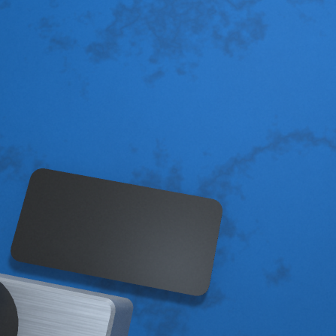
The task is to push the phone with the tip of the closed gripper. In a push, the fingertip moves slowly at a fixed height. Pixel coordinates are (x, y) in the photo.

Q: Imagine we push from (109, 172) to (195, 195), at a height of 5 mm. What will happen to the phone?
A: It slides along with almost no turn.
